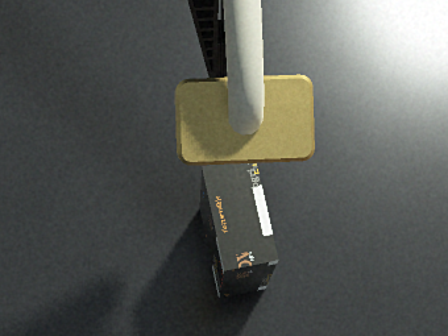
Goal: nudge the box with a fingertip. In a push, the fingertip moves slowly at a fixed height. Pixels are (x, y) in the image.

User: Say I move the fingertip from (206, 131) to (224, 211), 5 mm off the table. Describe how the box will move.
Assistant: It slides along with almost no turn.

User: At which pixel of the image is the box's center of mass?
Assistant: (235, 231)

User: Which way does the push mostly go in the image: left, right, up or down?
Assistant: down
